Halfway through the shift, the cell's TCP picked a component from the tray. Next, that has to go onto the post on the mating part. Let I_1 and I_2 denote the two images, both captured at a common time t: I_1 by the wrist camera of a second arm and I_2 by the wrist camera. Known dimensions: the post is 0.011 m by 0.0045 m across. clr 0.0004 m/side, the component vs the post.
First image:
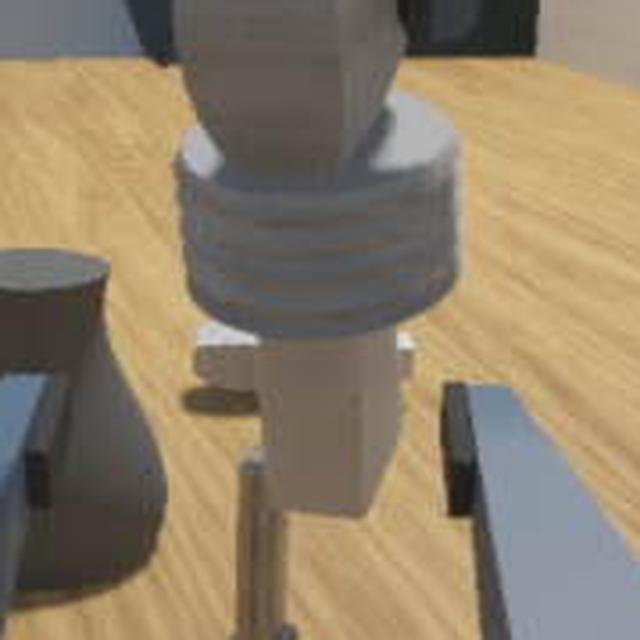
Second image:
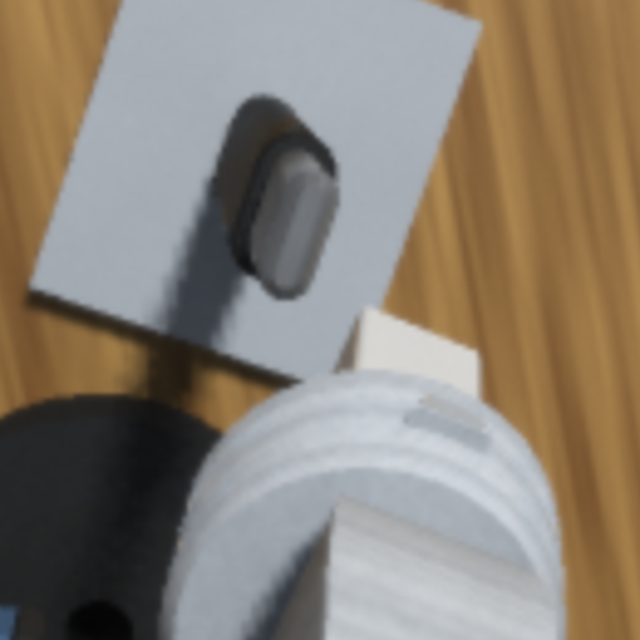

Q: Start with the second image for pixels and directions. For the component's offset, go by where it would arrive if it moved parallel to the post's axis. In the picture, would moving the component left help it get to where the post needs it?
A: Yes
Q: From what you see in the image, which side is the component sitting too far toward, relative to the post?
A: The right
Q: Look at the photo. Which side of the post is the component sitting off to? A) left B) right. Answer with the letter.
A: B
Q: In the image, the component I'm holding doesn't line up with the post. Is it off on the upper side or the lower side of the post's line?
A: lower
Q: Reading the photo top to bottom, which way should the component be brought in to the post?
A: Toward the top
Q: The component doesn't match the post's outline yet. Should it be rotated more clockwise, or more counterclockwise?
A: It should be rotated more counterclockwise.
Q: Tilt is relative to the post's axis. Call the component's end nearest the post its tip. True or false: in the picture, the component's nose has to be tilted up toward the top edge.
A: False
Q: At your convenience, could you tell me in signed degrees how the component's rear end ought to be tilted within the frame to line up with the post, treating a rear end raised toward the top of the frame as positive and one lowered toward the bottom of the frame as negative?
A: +13.1°
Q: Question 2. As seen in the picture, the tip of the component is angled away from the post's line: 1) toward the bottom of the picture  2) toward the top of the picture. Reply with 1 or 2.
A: 2
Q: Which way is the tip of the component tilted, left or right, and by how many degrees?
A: Right, 7.2 degrees
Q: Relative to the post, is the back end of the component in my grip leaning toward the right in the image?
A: No
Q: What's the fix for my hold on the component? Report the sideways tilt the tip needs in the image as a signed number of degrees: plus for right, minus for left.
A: -7.2°
